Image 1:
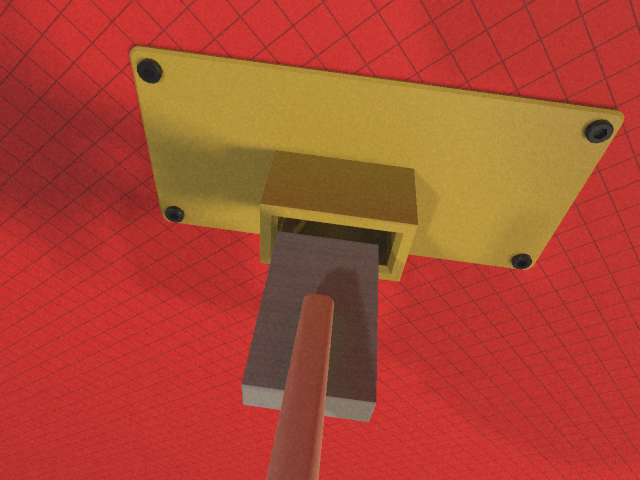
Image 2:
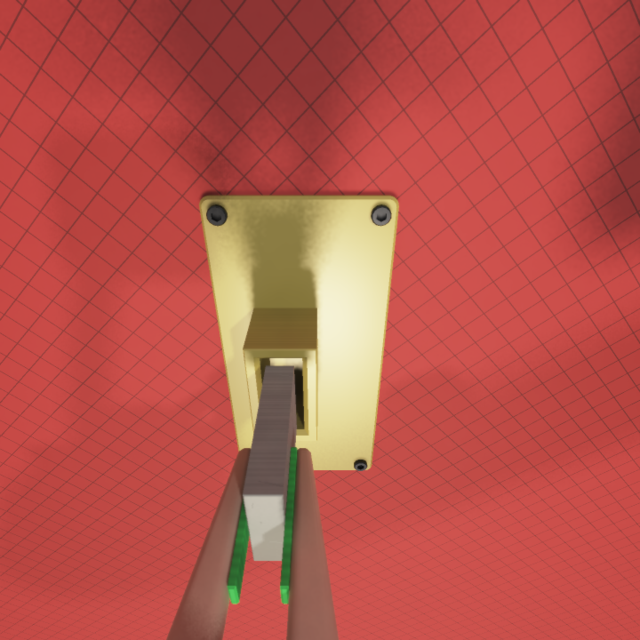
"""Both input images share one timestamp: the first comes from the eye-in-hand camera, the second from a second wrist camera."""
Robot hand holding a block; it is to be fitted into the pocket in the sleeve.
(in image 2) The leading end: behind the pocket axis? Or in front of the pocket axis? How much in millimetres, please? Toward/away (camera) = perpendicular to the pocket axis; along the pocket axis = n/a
in front, 2 mm
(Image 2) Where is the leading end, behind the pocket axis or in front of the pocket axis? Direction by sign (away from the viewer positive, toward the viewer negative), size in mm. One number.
-2
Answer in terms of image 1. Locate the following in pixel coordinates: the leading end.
(326, 248)
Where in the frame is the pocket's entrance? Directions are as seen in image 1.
(333, 246)
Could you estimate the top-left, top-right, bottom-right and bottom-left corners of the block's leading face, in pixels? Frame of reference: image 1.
(277, 230), (378, 244), (373, 265), (277, 252)
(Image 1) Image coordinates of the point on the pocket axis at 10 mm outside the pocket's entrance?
(330, 273)
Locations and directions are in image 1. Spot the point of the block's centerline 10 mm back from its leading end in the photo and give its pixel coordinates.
(323, 276)
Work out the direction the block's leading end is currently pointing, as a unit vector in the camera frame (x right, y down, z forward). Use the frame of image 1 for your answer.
[0.10, -0.70, 0.71]
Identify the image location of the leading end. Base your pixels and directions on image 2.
(282, 397)
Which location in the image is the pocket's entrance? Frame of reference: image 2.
(283, 399)
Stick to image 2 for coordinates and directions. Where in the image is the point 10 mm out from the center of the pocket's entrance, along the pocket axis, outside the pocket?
(280, 421)
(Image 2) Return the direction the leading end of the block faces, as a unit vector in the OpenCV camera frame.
[0.00, -0.53, 0.85]
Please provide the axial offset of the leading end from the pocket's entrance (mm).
1 mm
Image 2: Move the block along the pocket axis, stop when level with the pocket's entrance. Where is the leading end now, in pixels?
(282, 394)
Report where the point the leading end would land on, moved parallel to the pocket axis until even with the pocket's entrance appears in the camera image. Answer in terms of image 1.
(327, 245)
